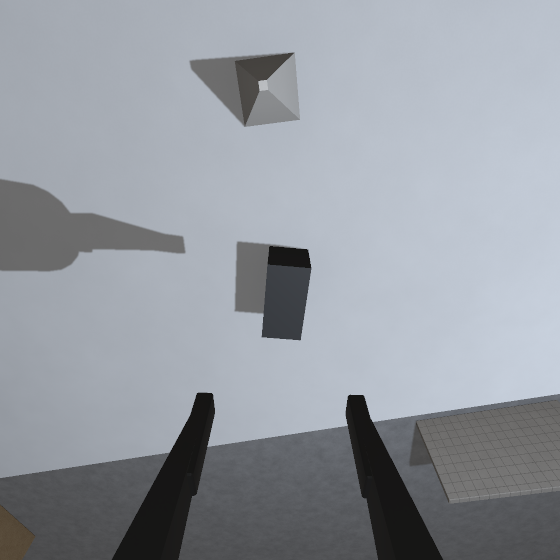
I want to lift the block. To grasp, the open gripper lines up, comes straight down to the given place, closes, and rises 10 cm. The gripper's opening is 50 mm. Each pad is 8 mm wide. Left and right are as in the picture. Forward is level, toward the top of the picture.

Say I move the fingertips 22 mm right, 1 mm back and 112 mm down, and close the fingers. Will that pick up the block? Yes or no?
No

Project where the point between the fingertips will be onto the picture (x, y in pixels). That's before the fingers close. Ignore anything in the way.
(313, 274)

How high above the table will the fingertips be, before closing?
16 mm

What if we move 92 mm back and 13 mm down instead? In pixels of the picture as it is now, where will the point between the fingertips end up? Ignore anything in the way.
(280, 505)

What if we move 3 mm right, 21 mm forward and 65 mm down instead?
(286, 277)

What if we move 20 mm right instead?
(333, 403)

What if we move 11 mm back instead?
(280, 423)
